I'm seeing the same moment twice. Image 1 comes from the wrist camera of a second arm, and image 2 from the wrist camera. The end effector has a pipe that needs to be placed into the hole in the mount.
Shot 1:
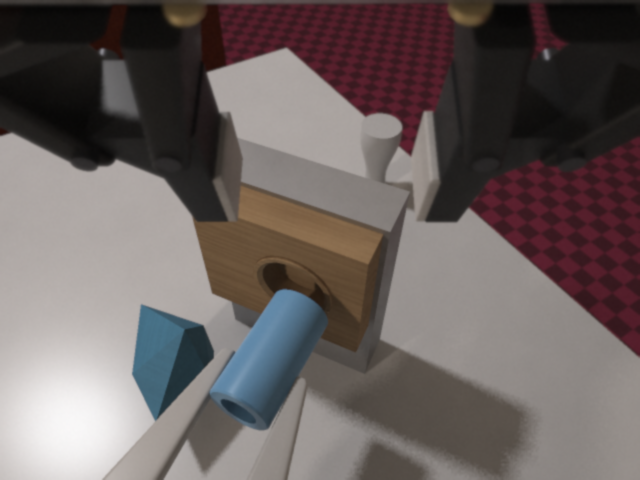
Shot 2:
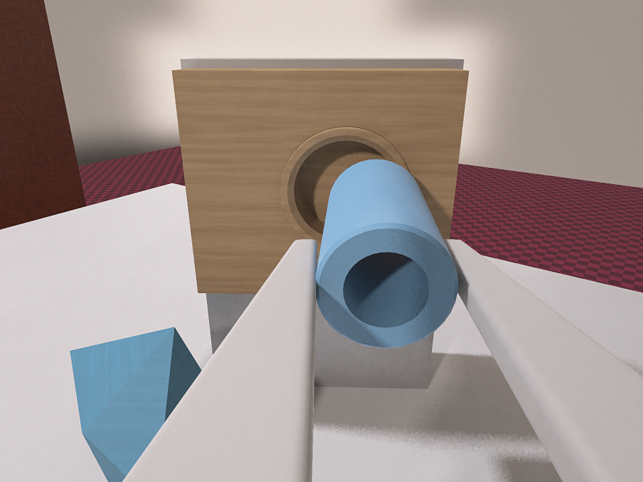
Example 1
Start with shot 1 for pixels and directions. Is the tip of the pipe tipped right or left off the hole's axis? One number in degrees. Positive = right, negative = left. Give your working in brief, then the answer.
Tip at [300, 310]
30 mm back along its center line: [264, 369]
If it were straight, that would be at [266, 370]
The difference has a component of 2.6 px left
At about 2.58 px/mm, that's 2.6 / 2.58 = 1.0 mm
Its rear end leans asin(1.0 / 30) = 2° that way, so its tip points right
Answer: 2

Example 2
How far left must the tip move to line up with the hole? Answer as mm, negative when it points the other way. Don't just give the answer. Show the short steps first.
Tip at [300, 310], hole at [291, 289]
Gap along the axis ≈ 7.2 mm
Pushed straight in, it lands at [308, 297]
Its miss has a component of 18.4 px right
Scale that way ≈ 2.32 px/mm
Offset = 18.4 / 2.32 = 7.9 mm
Answer: 7.9

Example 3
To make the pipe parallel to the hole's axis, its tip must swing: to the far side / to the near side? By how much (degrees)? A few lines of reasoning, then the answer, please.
If it were straight, the pipe would be seen about 61° from end-on
It's seen about 62° from end-on
Its rear end leans 62 - 61 = 1° to the far side, so its tip points to the near side
Answer: far side, 1°

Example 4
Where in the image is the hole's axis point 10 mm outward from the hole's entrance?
[280, 307]

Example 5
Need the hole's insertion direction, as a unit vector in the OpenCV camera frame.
[0.42, -0.69, 0.59]

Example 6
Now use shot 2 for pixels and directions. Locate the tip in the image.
[374, 205]

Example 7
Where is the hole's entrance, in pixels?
[345, 194]

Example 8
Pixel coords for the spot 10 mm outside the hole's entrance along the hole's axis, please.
[346, 204]

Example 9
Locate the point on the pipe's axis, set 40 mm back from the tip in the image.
[383, 269]

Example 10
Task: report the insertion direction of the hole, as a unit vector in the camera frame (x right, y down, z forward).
[0.03, -0.38, 0.92]

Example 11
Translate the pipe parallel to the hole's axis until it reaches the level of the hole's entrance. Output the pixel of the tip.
[372, 197]

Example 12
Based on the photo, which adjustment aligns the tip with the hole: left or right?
left

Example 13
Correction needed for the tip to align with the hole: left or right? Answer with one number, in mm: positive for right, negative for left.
-7.7
